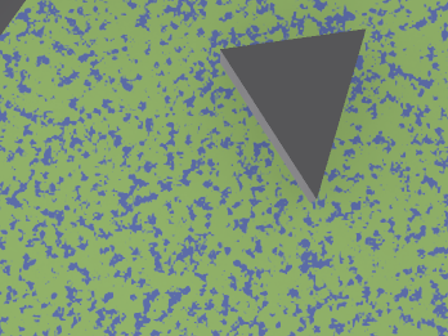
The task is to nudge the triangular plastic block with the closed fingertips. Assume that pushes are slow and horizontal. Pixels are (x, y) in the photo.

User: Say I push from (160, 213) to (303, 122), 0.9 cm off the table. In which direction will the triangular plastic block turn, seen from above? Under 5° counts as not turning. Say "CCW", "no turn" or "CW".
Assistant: CCW
